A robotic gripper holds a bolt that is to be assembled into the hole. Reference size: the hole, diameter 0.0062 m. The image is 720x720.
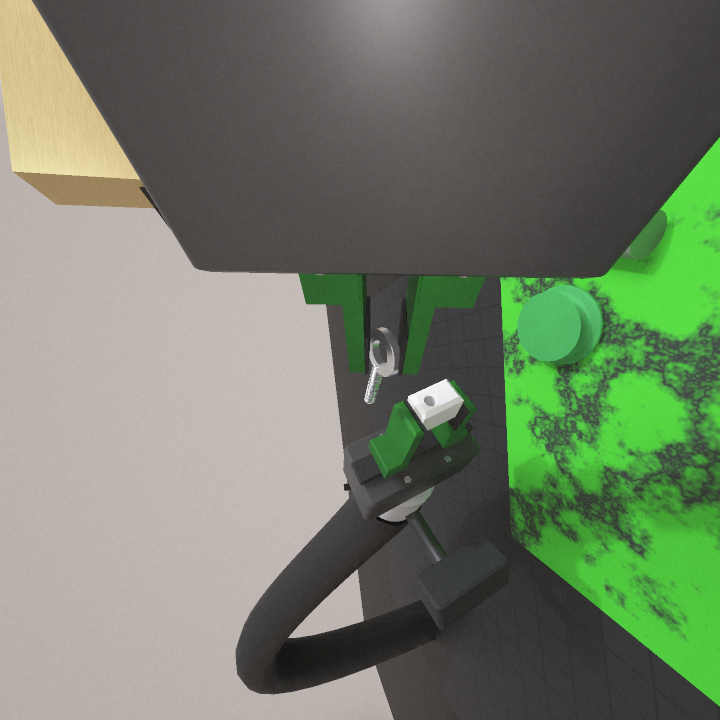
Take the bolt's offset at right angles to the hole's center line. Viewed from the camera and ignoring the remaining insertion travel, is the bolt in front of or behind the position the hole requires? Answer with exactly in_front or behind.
in_front
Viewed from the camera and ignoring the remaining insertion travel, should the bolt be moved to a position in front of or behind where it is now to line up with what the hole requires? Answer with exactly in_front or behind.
behind
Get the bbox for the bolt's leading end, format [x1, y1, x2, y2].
[364, 395, 375, 404]
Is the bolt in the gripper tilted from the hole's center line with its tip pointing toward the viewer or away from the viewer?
toward
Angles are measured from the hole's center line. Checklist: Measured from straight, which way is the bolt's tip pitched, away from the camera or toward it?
The tip is pitched 8° toward the camera.
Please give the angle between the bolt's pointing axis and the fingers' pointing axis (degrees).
13°
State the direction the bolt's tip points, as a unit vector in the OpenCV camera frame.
[-0.15, 0.68, 0.72]
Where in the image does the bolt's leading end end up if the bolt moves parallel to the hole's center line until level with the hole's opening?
(369, 402)
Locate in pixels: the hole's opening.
(430, 400)
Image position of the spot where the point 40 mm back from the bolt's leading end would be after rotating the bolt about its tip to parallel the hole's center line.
(369, 352)
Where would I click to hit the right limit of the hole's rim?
(436, 401)
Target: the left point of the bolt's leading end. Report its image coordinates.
(364, 398)
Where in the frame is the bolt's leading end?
(369, 399)
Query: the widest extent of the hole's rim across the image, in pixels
12 px
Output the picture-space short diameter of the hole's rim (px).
10 px
